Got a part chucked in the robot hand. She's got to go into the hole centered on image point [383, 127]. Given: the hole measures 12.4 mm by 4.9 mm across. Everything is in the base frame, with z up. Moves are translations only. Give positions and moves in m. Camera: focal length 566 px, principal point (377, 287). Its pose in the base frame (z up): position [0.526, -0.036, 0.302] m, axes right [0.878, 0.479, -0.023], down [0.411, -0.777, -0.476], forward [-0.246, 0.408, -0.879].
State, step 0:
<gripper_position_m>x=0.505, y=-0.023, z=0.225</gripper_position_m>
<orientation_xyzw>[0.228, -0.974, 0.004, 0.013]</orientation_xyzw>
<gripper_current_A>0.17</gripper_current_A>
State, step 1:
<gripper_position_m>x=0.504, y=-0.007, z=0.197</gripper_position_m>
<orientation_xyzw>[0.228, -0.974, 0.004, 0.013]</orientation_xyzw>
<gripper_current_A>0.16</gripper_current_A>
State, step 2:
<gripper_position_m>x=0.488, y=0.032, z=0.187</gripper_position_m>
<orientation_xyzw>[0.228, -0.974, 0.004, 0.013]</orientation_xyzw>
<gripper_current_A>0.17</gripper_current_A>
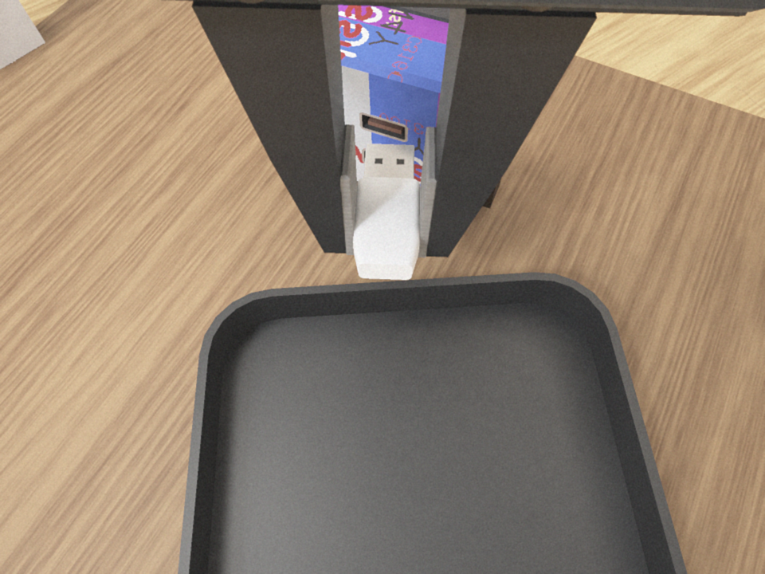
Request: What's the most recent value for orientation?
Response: [0.228, -0.974, 0.004, 0.013]
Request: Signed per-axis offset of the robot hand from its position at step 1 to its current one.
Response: x=-0.016, y=0.039, z=-0.010
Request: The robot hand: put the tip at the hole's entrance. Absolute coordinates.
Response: x=0.482, y=0.040, z=0.184
